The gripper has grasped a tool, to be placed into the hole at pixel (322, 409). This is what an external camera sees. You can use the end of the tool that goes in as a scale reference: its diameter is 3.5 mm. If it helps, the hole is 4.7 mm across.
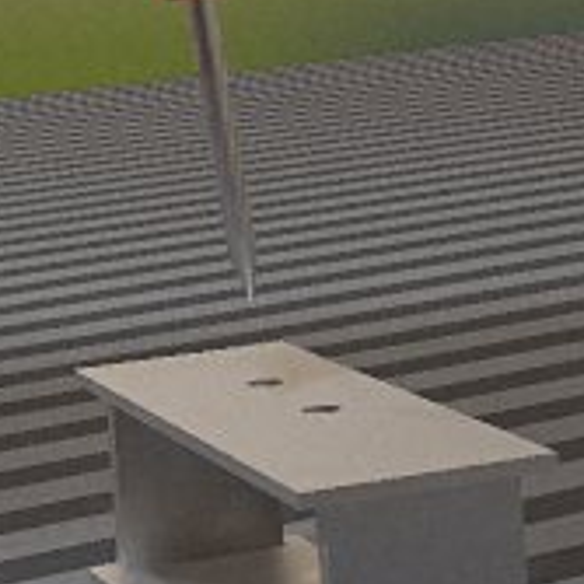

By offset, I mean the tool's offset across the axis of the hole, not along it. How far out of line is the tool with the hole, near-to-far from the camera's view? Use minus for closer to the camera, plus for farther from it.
+9 mm

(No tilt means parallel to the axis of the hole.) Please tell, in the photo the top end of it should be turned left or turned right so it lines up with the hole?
right

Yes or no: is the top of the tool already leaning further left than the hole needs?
yes

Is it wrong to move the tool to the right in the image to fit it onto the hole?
No

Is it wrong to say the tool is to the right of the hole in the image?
Yes
